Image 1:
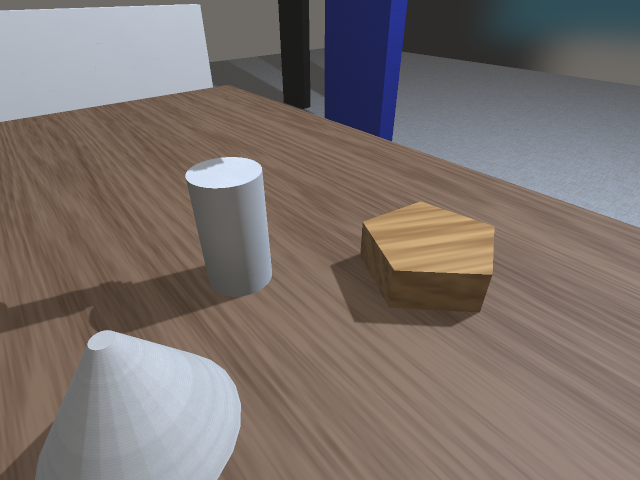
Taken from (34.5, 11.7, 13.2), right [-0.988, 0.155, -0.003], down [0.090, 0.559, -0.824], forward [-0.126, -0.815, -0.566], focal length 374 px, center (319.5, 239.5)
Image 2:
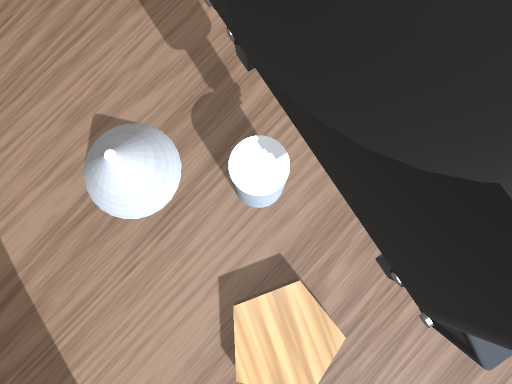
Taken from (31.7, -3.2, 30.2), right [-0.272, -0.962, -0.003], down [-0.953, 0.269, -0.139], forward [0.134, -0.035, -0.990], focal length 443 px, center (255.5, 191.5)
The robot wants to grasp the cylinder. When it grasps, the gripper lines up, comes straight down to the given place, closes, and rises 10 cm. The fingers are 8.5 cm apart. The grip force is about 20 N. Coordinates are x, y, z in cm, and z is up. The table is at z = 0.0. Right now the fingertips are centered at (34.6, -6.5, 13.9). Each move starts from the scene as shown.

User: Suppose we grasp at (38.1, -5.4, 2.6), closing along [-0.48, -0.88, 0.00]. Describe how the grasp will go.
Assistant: It slips out as the fingers close.

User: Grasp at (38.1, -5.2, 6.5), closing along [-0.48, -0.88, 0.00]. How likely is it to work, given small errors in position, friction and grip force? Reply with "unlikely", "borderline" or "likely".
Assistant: unlikely

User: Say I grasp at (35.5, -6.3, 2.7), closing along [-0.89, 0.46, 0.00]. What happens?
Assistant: It slips out as the fingers close.

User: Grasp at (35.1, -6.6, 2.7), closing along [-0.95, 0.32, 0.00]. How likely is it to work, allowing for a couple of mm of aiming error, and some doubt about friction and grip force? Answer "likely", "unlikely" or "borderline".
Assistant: unlikely

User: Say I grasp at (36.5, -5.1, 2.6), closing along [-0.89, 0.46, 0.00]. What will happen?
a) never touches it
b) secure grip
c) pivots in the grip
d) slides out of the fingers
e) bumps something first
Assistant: b

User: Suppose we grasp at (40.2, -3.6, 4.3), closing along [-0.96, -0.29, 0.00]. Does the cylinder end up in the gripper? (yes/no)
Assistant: no

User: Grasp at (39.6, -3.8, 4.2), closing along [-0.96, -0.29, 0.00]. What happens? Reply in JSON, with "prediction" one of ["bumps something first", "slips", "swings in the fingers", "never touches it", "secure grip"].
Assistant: {"prediction": "bumps something first"}

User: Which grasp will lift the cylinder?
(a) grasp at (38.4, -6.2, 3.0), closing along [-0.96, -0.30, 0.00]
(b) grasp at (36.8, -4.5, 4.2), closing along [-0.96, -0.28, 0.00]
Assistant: (b)

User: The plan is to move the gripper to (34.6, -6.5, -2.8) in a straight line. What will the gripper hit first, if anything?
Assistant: The cylinder
